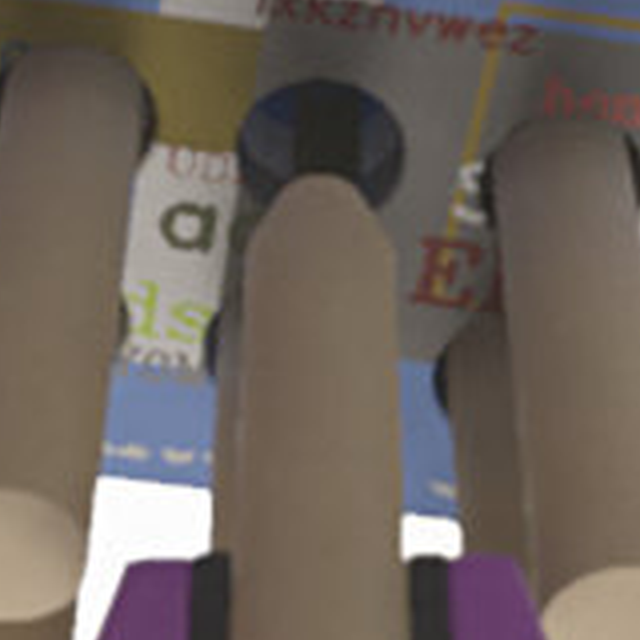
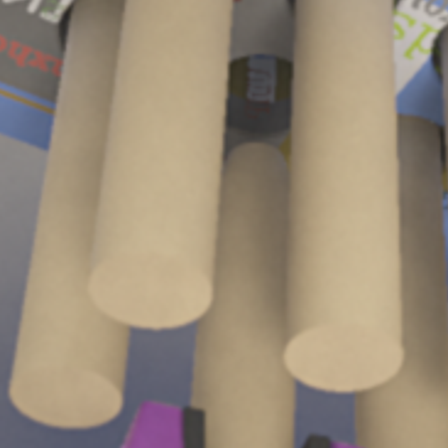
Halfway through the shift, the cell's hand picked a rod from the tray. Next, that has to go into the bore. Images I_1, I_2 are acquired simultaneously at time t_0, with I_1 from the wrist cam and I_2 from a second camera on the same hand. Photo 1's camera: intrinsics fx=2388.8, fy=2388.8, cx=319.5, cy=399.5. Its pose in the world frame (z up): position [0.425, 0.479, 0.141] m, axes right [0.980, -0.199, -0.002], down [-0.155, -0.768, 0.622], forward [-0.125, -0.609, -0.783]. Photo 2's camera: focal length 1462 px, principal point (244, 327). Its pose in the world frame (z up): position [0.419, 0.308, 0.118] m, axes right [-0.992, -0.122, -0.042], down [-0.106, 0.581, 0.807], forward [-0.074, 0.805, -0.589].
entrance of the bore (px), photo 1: (319, 155)
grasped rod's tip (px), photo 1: (320, 213)
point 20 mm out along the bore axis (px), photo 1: (319, 360)
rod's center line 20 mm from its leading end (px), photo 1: (320, 437)
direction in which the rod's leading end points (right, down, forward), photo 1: [0.00, -0.62, 0.78]
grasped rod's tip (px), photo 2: (255, 162)
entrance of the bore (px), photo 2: (261, 97)
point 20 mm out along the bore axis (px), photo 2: (253, 269)
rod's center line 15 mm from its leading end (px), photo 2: (248, 296)
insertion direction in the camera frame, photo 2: [0.04, -0.81, 0.59]
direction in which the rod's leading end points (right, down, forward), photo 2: [0.04, -0.81, 0.59]
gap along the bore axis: 7.4 mm
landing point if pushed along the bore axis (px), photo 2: (258, 103)
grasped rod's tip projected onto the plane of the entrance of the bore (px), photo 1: (320, 143)
